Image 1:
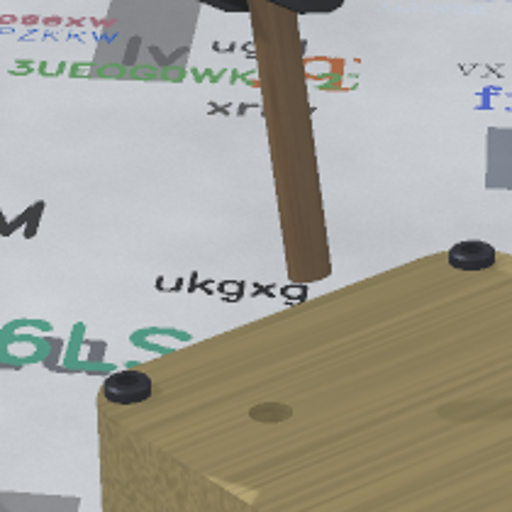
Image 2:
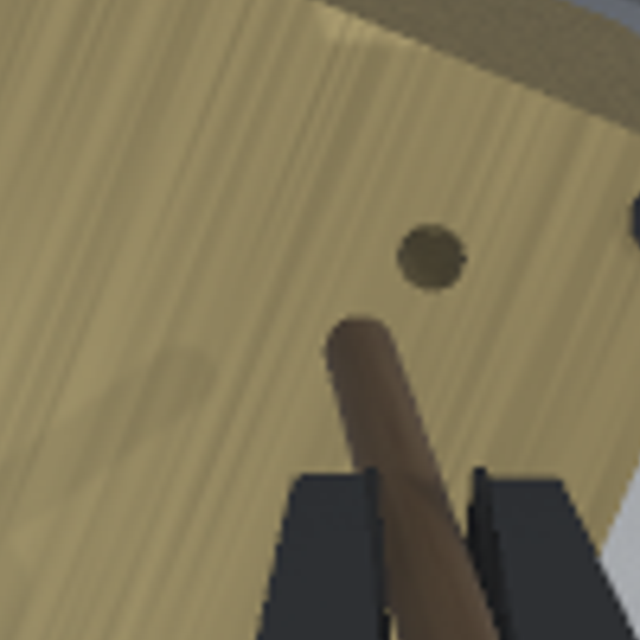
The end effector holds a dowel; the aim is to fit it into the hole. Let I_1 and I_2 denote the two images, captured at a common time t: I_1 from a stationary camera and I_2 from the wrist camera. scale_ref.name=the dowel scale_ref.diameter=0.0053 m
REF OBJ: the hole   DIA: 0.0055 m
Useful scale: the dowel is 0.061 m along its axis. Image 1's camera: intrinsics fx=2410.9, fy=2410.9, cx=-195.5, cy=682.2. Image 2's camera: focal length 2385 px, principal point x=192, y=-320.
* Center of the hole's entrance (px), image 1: x=270, y=412
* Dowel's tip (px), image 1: x=310, y=274
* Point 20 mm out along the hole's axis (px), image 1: x=270, y=267
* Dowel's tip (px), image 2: x=360, y=350
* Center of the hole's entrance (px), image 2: x=431, y=257
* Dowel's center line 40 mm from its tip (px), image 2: x=432, y=590
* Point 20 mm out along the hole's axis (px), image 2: x=426, y=341
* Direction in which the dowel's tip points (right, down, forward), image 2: [-0.03, -0.06, 1.00]
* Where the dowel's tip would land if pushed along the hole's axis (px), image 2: x=371, y=268
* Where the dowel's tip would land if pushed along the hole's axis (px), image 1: x=309, y=417
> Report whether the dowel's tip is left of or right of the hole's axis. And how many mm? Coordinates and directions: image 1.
Right, 4.7 mm
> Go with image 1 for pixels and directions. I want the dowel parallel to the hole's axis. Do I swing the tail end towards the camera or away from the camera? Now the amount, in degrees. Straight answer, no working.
Towards, 4°
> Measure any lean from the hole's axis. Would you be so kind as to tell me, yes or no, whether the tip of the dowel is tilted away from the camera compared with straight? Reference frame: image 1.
No
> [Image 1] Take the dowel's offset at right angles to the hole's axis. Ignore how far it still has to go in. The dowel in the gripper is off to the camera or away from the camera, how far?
To the camera, 1.5 mm.
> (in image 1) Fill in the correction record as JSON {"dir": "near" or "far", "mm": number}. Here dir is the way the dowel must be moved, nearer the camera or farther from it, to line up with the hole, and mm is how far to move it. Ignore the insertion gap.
{"dir": "far", "mm": 1.5}
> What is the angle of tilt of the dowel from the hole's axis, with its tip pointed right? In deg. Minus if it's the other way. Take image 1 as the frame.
8
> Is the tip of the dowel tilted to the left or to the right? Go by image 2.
The tip is tilted to the left.
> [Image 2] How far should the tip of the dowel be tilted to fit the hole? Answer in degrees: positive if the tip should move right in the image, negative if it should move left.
+9°
